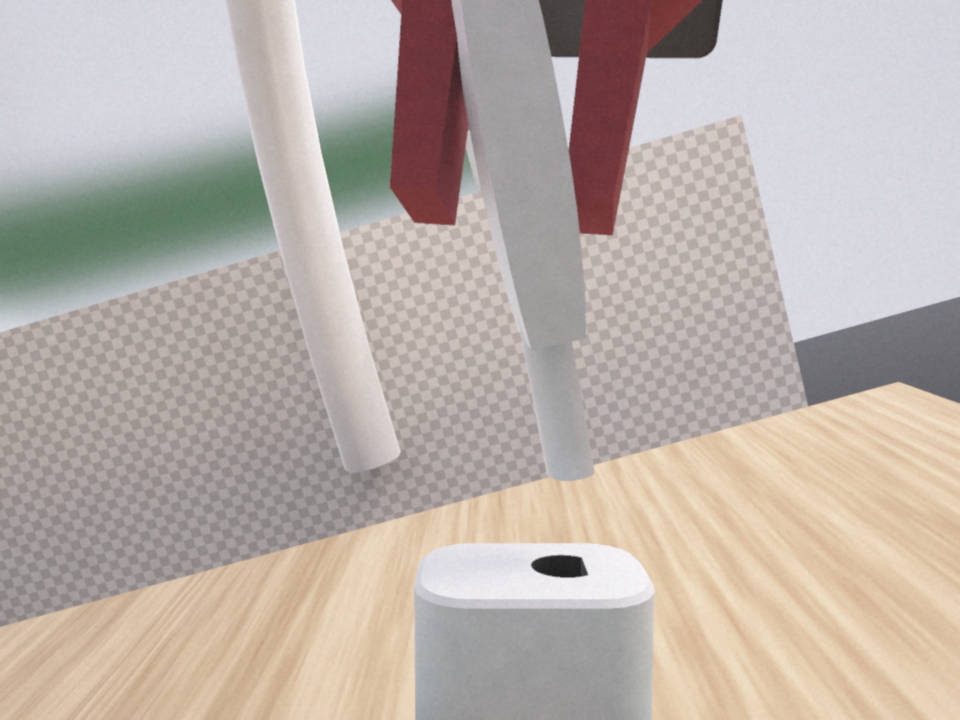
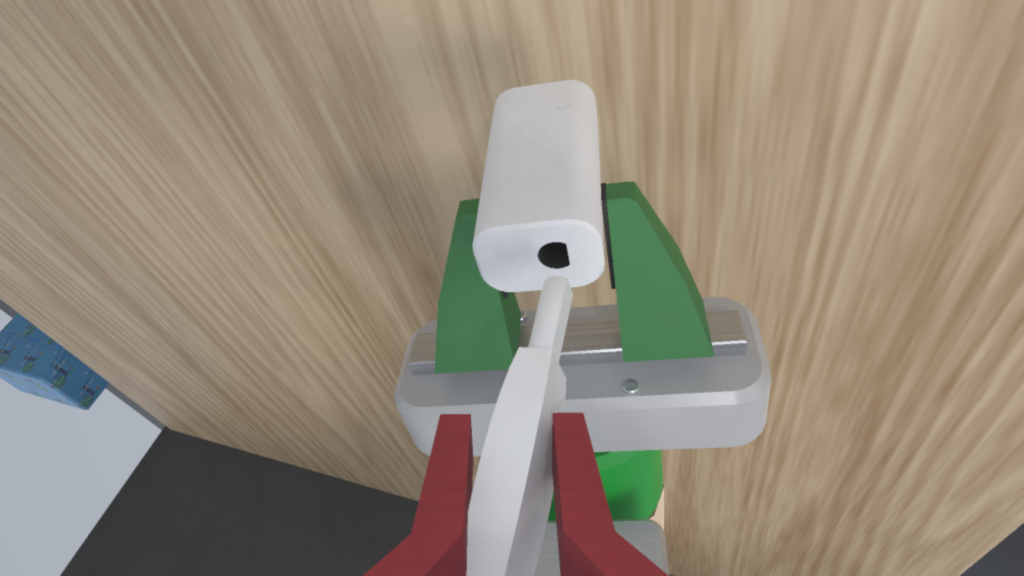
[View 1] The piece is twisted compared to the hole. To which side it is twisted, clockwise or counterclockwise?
Counterclockwise

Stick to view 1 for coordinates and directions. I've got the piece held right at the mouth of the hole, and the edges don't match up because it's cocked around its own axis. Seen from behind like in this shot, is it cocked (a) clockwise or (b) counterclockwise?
b

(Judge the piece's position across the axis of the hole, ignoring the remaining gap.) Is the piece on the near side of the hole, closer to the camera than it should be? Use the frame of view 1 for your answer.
No

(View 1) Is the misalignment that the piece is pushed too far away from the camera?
Yes

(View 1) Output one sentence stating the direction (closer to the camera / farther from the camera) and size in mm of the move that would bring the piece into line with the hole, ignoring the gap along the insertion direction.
Move it 3 mm closer to the camera.

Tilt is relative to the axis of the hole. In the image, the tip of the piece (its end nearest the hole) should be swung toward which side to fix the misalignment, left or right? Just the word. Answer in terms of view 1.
left

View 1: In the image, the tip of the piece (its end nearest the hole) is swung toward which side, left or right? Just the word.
right

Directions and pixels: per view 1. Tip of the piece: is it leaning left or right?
Right.

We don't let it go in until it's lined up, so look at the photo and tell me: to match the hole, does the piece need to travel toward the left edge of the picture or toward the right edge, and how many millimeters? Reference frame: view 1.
Toward the left edge, 1 mm

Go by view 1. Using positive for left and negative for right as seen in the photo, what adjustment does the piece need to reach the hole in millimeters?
+1 mm

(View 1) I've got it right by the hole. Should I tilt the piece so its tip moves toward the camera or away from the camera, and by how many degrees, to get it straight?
Tip toward the camera, 10°
